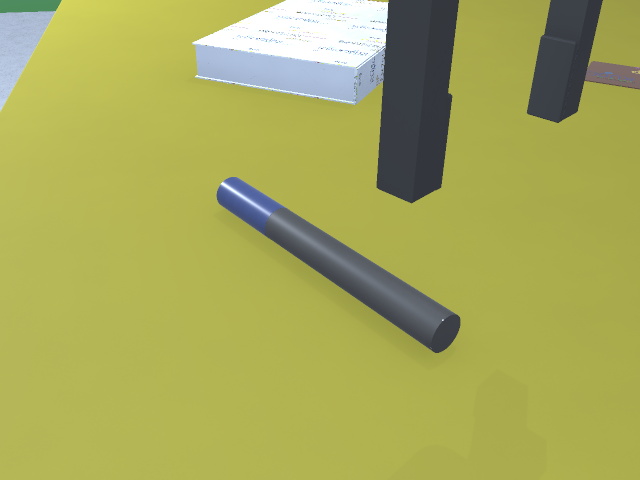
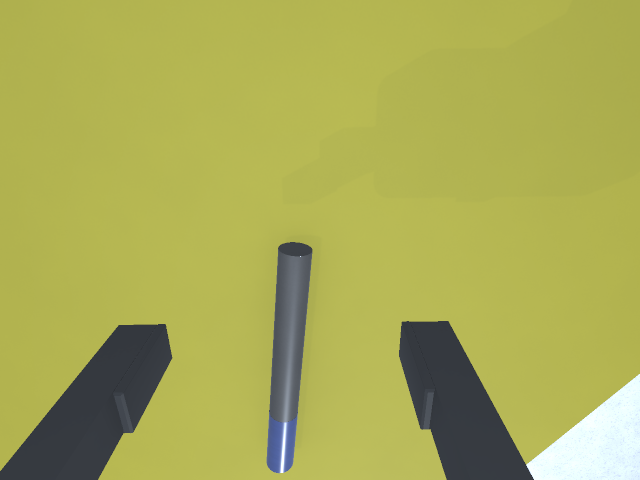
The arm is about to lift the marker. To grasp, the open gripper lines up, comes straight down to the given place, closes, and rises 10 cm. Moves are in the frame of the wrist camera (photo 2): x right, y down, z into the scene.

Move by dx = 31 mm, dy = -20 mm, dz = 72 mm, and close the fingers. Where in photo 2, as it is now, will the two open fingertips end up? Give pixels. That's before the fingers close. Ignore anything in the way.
(295, 256) and (433, 254)

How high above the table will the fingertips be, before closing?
9 mm

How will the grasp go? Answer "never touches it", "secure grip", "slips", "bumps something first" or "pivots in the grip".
bumps something first
